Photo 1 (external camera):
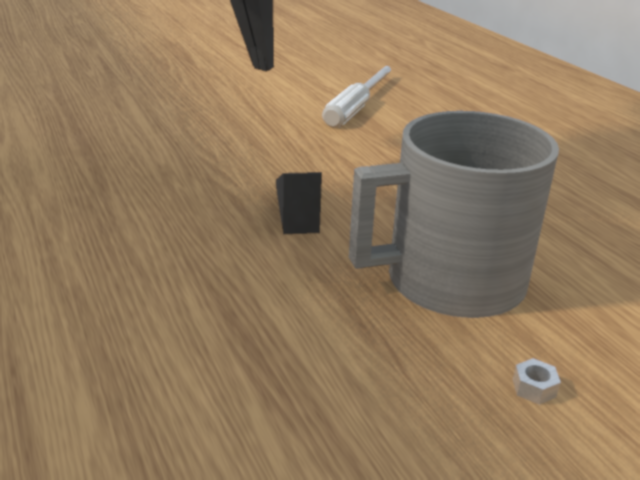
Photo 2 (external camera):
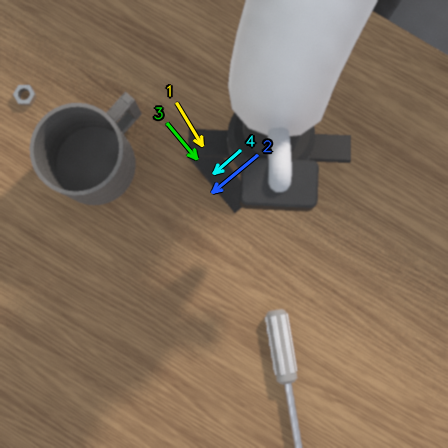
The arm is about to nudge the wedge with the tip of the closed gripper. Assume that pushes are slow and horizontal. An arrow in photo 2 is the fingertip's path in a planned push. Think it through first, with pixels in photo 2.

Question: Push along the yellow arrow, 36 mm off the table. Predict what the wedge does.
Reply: Center of mass: (213, 167)
Path: (177, 103) to (202, 145)
The line of the push goes through the center of mass.
That leaves almost no lever to turn it.
Answer: It slides along with almost no turn.
